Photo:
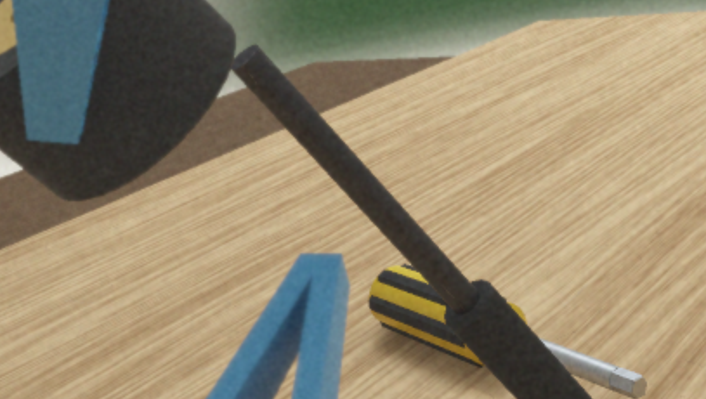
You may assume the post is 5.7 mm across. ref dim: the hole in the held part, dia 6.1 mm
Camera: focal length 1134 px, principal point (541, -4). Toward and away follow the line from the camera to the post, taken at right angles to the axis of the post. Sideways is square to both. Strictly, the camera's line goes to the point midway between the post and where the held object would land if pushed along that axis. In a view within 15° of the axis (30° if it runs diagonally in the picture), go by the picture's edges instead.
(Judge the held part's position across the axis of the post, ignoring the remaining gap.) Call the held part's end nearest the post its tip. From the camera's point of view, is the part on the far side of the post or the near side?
The near side
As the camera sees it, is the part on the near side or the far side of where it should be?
the near side
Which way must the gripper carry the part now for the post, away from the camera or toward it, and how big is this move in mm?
Away from the camera, 29.3 mm.
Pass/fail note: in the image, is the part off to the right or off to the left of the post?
Off to the left
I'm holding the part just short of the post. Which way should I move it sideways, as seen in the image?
Right.
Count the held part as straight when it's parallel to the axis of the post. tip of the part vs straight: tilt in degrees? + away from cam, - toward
+6°
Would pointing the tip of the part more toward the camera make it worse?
No
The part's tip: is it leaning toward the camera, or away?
away
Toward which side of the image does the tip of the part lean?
Right
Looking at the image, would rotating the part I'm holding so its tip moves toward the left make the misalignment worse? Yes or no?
No
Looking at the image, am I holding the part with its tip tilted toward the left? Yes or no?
No
